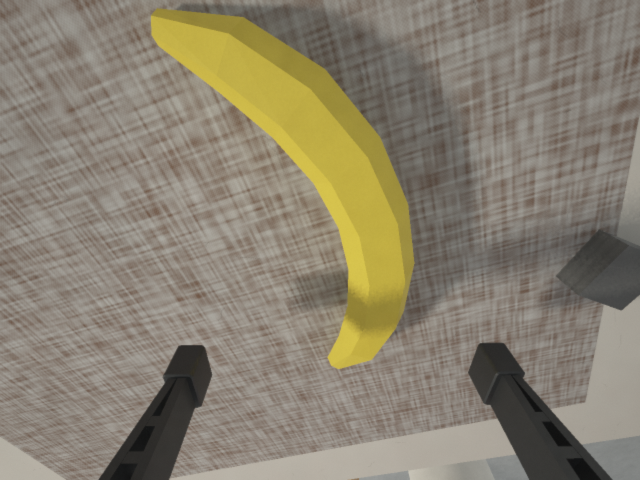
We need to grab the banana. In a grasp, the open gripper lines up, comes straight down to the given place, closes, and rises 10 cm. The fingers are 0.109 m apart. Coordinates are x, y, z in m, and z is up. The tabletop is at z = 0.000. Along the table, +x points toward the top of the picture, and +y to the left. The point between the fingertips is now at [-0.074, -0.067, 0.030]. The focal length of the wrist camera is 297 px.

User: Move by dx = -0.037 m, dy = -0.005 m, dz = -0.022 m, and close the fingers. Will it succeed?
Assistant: No.
